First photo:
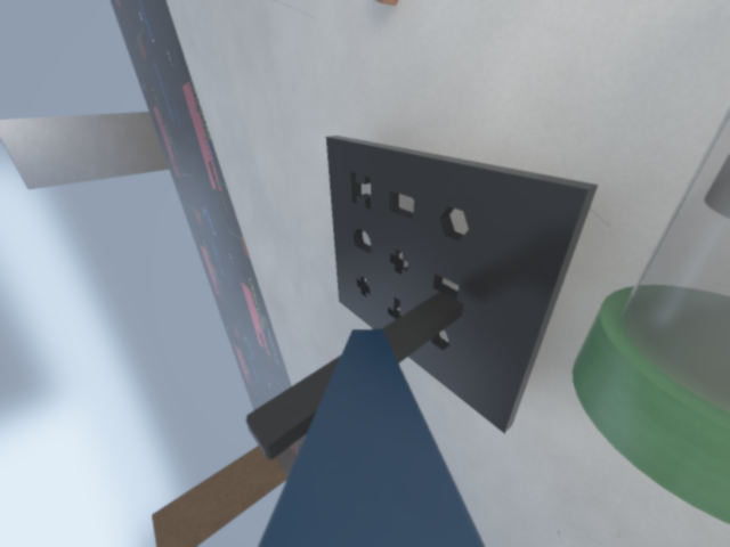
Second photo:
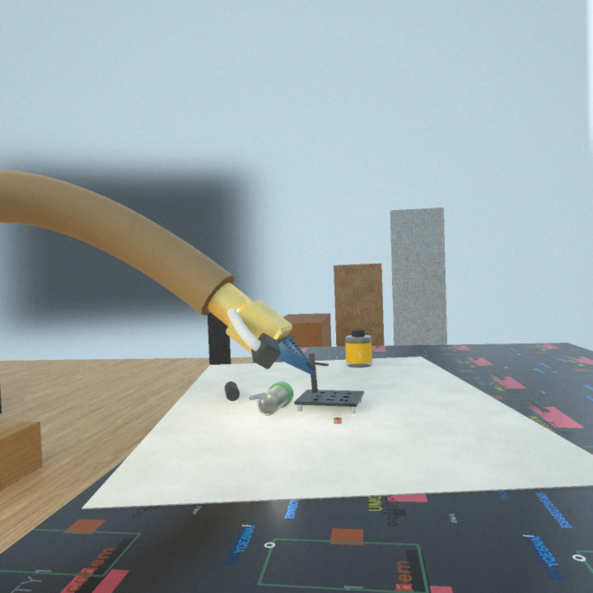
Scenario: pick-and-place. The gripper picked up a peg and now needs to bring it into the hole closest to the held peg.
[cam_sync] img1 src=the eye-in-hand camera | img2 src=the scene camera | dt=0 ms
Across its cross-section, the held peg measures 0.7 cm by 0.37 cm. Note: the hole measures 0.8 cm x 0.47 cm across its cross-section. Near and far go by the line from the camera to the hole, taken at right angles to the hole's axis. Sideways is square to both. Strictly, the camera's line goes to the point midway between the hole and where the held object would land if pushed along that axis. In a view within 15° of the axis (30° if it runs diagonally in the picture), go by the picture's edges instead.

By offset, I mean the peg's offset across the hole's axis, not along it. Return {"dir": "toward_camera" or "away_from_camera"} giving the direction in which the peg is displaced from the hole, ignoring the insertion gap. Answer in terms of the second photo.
{"dir": "away_from_camera"}
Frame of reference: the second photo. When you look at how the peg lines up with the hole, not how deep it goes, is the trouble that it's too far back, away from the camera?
Yes
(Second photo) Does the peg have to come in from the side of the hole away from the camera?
Yes
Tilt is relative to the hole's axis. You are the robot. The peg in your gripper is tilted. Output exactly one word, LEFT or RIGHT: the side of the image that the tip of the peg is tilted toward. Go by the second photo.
RIGHT
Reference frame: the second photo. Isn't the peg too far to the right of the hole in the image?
No
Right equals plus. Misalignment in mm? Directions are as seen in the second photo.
-5.2 mm
